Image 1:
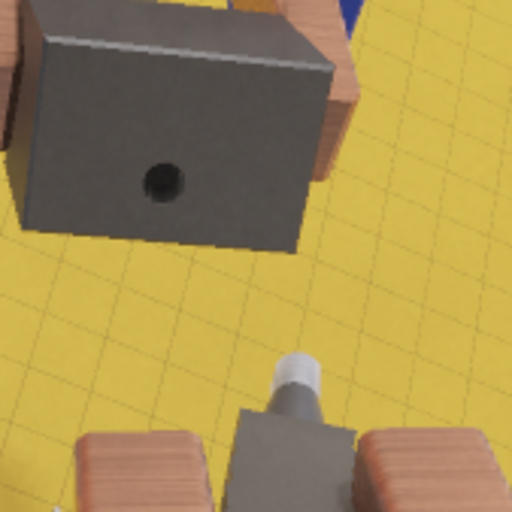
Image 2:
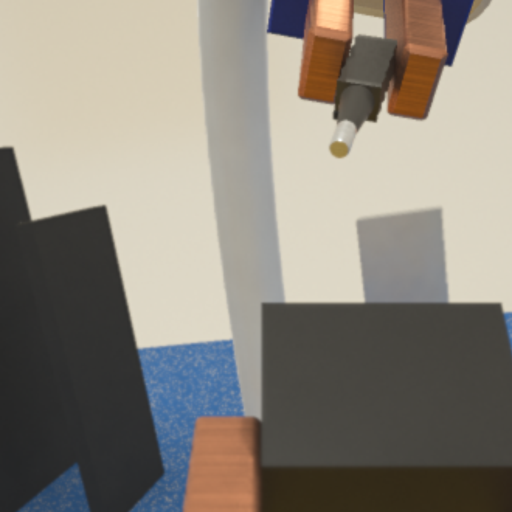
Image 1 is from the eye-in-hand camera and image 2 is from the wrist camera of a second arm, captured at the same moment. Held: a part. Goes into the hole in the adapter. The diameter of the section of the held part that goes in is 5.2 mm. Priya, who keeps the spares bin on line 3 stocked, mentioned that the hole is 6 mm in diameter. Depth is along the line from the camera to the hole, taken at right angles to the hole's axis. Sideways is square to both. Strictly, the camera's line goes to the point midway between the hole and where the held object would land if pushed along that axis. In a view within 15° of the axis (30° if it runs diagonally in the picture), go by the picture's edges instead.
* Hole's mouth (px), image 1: (163, 183)
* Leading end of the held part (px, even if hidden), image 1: (297, 372)
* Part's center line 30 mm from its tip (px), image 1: (284, 506)
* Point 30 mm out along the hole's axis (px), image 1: (201, 255)
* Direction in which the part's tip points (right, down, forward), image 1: [0.17, -0.51, 0.84]
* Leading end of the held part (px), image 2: (339, 149)
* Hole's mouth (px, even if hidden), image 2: (374, 368)
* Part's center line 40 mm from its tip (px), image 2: (372, 63)
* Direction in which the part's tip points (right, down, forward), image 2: [-0.27, 0.79, -0.54]
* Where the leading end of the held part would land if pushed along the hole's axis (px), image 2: (356, 366)
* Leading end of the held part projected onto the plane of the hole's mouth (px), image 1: (188, 182)
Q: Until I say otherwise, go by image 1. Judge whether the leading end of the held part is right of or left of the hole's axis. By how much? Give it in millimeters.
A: Right, 3.2 mm
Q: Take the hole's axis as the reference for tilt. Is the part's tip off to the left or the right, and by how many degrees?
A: The right, 13.9°
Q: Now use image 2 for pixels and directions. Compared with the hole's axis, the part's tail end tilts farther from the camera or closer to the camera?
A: Farther
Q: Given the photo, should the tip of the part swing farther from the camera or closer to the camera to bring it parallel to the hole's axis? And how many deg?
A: Farther, 4.8 degrees
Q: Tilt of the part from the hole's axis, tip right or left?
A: Left
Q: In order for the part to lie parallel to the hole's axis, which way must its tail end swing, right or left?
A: Left
